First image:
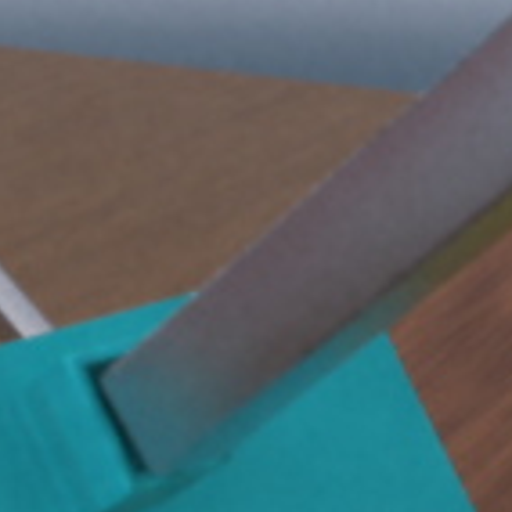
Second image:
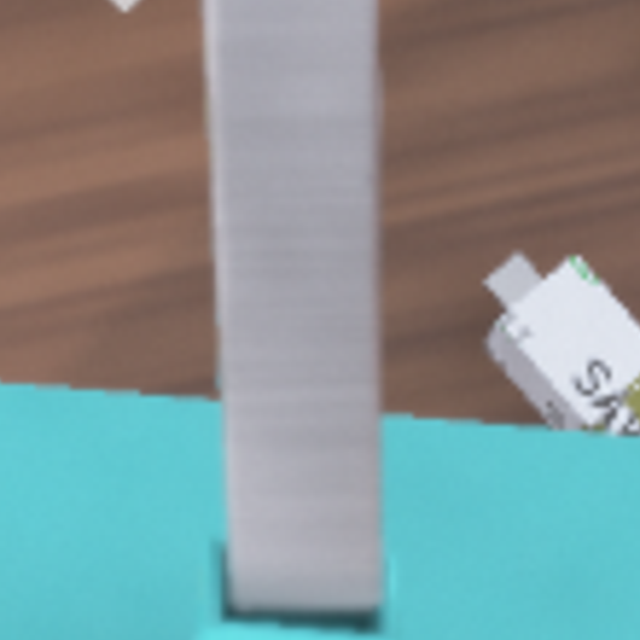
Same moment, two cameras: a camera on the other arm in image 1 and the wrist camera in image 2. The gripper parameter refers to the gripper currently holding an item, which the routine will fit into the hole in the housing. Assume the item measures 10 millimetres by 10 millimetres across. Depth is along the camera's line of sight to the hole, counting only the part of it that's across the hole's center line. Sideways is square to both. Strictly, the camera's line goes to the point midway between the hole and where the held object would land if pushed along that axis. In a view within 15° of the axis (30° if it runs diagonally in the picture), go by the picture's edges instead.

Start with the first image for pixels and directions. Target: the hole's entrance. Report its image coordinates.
(151, 406)
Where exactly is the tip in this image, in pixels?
(163, 416)
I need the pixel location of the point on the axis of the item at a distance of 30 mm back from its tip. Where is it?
(403, 217)
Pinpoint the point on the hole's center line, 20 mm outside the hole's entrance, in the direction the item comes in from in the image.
(294, 303)
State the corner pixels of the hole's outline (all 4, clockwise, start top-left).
(81, 365), (168, 340), (219, 446), (134, 475)
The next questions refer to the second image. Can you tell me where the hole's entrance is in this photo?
(300, 589)
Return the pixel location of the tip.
(305, 565)
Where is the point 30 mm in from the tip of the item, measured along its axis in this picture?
(294, 145)
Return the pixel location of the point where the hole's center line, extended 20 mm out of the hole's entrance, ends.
(330, 309)
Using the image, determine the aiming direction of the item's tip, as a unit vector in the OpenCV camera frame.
[0.00, 0.78, 0.62]
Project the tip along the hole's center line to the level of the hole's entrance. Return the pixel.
(304, 579)
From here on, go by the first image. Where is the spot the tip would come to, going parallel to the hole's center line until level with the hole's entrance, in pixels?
(156, 421)
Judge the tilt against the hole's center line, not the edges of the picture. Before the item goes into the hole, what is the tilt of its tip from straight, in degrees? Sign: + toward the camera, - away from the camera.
+7.6°
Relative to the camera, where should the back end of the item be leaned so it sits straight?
Toward the camera
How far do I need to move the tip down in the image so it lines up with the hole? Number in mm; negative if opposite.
-1.3
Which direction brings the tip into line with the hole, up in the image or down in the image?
up
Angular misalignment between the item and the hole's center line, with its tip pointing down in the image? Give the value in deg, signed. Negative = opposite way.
3.2
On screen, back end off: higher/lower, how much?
Higher, 3.2°
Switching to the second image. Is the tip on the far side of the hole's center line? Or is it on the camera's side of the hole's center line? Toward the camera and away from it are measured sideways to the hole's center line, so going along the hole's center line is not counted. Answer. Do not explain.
far side
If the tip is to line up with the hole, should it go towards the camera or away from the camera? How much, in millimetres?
towards, 1.4 mm
